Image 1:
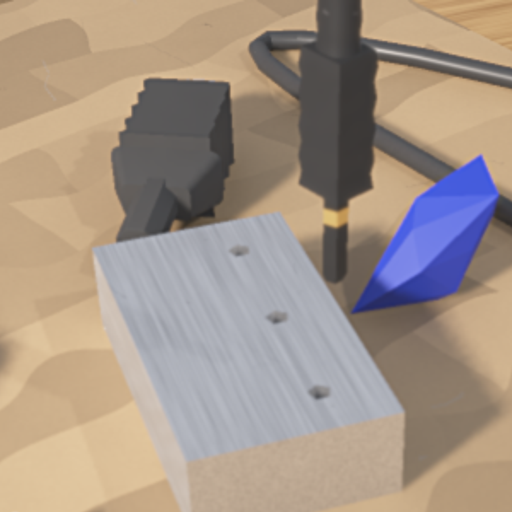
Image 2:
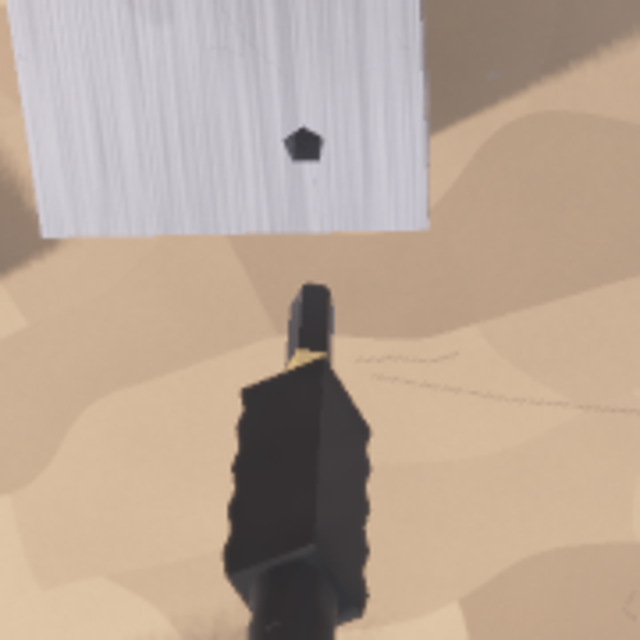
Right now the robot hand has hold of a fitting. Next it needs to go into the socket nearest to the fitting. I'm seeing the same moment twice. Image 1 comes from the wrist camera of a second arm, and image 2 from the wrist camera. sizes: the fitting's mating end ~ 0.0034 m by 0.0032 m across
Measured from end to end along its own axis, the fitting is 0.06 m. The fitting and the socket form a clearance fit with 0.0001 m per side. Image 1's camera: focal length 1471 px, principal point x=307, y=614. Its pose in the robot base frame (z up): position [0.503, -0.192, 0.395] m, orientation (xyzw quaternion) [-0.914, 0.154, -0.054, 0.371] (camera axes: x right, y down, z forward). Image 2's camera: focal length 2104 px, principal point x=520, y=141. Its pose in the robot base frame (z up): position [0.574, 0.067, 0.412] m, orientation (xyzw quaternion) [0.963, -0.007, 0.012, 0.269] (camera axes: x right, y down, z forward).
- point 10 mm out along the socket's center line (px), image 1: x=319, y=336
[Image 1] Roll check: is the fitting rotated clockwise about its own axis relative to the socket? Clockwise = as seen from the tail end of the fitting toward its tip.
no
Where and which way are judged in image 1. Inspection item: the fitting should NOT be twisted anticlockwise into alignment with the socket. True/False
True
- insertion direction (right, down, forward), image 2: [-0.03, -0.52, 0.85]
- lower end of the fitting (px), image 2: x=313, y=293
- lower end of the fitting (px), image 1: x=334, y=279
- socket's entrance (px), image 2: x=304, y=145
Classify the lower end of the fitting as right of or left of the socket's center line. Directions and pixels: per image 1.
right
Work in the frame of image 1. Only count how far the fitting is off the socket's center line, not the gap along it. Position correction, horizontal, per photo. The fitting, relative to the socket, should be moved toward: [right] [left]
Left
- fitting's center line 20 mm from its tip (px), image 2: x=303, y=463
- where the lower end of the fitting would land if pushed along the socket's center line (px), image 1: x=334, y=394
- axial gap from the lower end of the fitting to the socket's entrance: 19.9 mm
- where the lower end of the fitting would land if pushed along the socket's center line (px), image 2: x=327, y=157
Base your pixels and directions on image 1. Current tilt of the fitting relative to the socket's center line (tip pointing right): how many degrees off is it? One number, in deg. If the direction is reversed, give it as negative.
-1
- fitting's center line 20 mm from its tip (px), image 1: x=336, y=145
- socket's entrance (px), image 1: x=319, y=392
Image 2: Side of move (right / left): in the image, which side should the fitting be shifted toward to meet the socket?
Left
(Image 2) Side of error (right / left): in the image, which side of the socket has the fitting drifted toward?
Right
